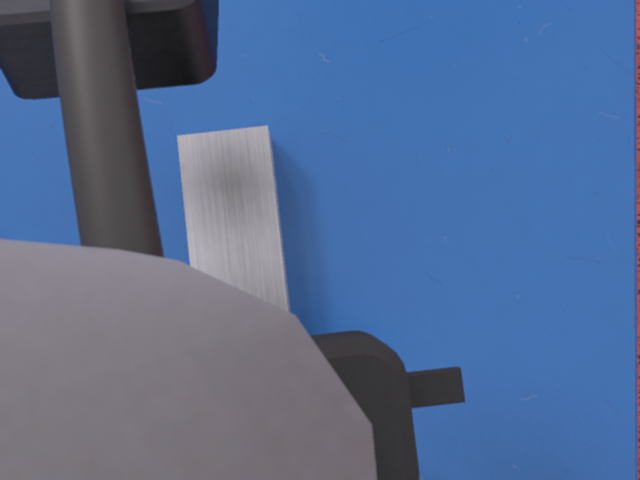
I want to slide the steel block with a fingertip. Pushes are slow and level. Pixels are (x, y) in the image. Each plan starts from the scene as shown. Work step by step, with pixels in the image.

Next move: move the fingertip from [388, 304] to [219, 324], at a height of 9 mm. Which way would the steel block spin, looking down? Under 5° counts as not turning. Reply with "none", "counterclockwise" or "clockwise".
Center of mass: [235, 234]
Looking along the push, its line passes 35 mm left of the center of mass.
Pushing on the left turns it clockwise.
Answer: clockwise

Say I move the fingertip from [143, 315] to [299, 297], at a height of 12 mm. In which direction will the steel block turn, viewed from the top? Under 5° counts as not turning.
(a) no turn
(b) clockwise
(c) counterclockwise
Center of mass: [235, 234]
Looking along the push, its line passes 28 mm right of the center of mass.
Pushing on the right turns it counterclockwise.
Answer: c

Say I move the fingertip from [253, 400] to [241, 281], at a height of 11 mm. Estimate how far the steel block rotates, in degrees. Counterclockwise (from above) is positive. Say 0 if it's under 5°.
Center of mass: [235, 234]
The line of the push goes through the center of mass.
That leaves almost no lever to turn it.
Answer: 0

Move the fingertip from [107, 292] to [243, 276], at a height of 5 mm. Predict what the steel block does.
Center of mass: [235, 234]
Looking along the push, its line passes 17 mm right of the center of mass.
Pushing on the right turns it counterclockwise.
Answer: It slides, and turns counterclockwise by about 40° (seen from above).

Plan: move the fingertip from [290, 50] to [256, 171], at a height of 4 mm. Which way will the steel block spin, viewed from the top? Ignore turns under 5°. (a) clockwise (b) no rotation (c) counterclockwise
Center of mass: [235, 234]
Looking along the push, its line passes 1 mm left of the center of mass.
That leaves almost no lever to turn it.
Answer: b
